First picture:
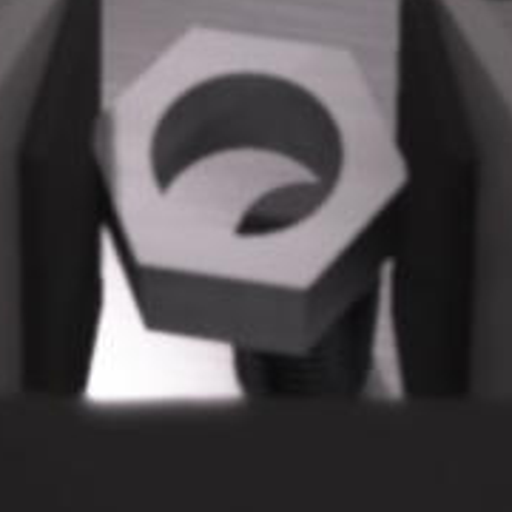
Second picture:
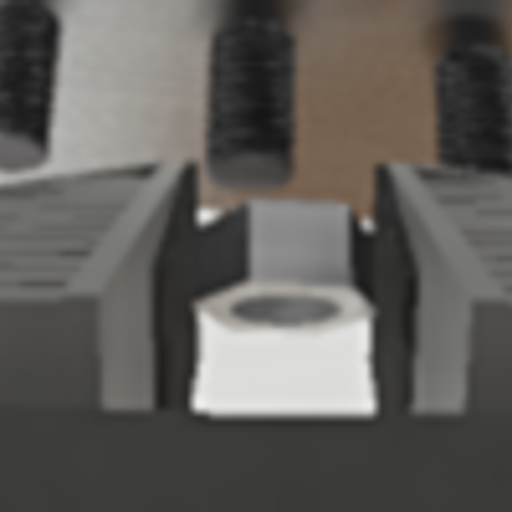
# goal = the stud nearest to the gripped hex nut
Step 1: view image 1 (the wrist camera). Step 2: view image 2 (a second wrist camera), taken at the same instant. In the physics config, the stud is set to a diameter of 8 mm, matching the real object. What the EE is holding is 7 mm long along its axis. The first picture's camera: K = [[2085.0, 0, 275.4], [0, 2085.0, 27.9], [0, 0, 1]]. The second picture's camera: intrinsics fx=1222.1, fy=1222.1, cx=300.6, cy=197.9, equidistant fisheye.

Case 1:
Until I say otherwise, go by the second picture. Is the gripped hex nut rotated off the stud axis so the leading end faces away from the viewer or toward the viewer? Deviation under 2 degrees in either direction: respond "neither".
neither
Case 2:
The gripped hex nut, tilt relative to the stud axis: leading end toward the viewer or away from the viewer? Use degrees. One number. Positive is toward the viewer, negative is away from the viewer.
0
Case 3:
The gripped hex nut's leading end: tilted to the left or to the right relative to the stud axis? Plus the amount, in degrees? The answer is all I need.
0 degrees
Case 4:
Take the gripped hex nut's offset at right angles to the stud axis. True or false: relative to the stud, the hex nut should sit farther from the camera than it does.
True
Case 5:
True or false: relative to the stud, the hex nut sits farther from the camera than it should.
False
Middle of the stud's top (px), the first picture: (308, 244)
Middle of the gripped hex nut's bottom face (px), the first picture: (247, 227)
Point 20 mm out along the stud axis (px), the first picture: (322, 10)
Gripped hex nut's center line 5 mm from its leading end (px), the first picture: (246, 172)
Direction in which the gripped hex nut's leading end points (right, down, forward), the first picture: [-0.01, 0.58, 0.81]
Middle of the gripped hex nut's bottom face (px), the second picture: (286, 229)
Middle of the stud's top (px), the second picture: (249, 176)
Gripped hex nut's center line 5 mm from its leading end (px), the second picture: (286, 289)
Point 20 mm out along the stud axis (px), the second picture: (244, 411)
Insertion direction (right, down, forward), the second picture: [0.01, -0.93, 0.38]
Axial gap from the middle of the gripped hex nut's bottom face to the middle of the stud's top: 6 mm
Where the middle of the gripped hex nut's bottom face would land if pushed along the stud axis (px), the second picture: (287, 165)
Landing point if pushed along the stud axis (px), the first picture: (246, 284)
